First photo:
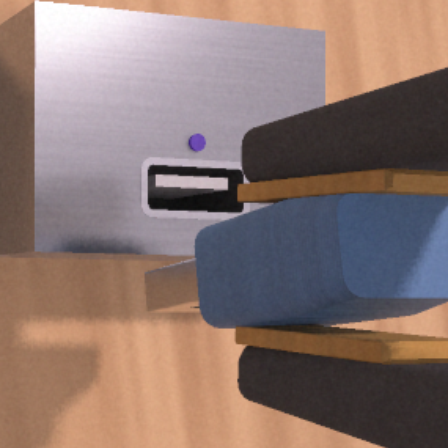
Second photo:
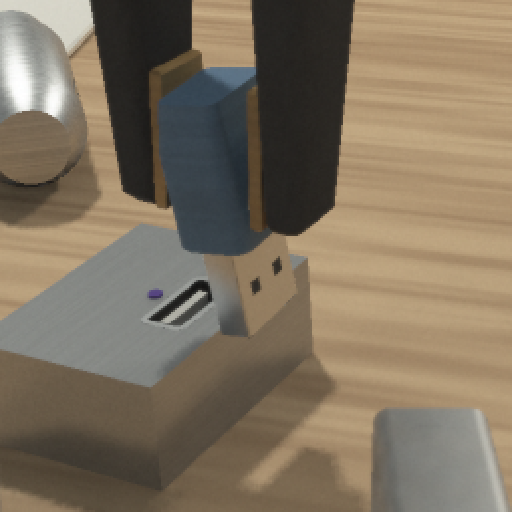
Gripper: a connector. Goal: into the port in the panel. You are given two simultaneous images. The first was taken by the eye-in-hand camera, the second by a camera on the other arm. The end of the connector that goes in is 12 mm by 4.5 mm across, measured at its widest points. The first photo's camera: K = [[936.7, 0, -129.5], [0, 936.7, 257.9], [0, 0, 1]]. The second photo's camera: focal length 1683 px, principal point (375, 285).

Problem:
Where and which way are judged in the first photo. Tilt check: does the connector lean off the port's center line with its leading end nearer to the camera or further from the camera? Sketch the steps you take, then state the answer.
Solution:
If it were straight, the connector would be seen about 35° from end-on
It's seen about 32° from end-on
Its back end leans 35 - 32 = 3° nearer to the camera, so its leading end points further from the camera
=> Further
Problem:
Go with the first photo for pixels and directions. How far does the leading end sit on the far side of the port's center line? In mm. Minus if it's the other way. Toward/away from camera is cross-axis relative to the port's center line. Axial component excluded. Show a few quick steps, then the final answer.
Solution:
The first photo: leading end at (193, 292), port at (196, 189)
The second photo: leading end at (260, 314), port at (189, 302)
Let g be the gap along the axis, d the offset away from the first photo's camera, and s the offset downward in the first photo
s ≈ 11.6 mm
In the first photo it looks -2.1 mm out along the axis: 0.58 g + 0.81 d - 0.07 s = -2.1
In the second photo it looks -2.3 mm out along the axis: 0.89 g + 0.4 d - 0.23 s = -2.3
Solving: g = 1.7 mm, d = -2.8 mm
=> -2.8
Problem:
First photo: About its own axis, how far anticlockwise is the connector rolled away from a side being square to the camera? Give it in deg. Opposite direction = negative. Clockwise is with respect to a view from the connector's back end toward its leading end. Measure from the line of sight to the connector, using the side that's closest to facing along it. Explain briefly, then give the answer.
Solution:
Across its leading end, its midline runs from (191, 272) to (194, 312)
Square to the camera, that would run from (188, 272) to (198, 312)
So it's rolled about 11° clockwise
=> -11
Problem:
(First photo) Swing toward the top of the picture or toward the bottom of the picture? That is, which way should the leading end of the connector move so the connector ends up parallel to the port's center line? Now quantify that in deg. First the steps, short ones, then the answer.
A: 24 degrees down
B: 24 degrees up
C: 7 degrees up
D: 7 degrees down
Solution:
Leading end at (193, 292)
30 mm back along its center line: (395, 247)
If it were straight, that would be at (415, 292)
The difference has a component of 46.6 px toward the top of the picture
At about 12.31 px/mm, that's 46.6 / 12.31 = 3.8 mm
Its back end leans asin(3.8 / 30) = 7° that way, so its leading end points toward the bottom of the picture
=> C
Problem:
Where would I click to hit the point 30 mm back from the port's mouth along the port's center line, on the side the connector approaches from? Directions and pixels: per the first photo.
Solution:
(412, 151)
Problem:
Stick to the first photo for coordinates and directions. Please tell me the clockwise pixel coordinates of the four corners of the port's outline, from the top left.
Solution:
(147, 164), (243, 169), (243, 213), (147, 209)
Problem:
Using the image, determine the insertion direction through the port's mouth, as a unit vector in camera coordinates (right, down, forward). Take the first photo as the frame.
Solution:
[-0.27, 0.03, 0.96]
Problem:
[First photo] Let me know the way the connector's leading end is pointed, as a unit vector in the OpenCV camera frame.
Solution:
[-0.22, 0.16, 0.96]
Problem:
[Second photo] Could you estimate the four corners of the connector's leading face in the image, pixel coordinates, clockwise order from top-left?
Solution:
(220, 336), (268, 290), (298, 293), (251, 339)
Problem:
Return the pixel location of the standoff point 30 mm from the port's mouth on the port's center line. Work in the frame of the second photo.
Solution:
(169, 86)
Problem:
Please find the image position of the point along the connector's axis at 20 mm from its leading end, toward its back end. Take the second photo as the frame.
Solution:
(228, 170)
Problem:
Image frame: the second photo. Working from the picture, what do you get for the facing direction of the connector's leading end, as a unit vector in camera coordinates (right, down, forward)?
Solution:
[0.16, 0.88, 0.45]
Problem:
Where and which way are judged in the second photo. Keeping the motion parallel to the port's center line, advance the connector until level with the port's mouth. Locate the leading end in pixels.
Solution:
(260, 325)
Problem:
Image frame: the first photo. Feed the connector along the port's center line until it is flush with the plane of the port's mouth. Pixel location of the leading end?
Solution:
(184, 292)
